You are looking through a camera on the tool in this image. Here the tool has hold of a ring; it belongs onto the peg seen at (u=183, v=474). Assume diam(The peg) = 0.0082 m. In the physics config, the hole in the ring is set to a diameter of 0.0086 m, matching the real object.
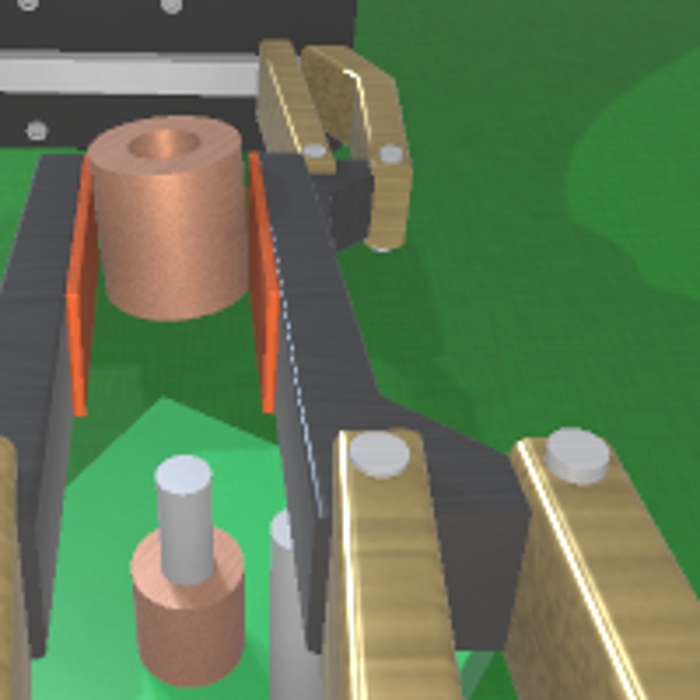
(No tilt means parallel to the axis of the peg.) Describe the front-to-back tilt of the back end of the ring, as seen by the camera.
Leaning away from the camera
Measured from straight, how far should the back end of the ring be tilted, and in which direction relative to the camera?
5°, toward the camera
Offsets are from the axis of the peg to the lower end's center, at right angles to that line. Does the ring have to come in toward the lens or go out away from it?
out
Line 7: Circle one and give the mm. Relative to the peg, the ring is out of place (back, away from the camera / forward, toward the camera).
Forward, toward the camera, 11 mm
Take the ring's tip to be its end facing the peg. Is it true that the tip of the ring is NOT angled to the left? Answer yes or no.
yes
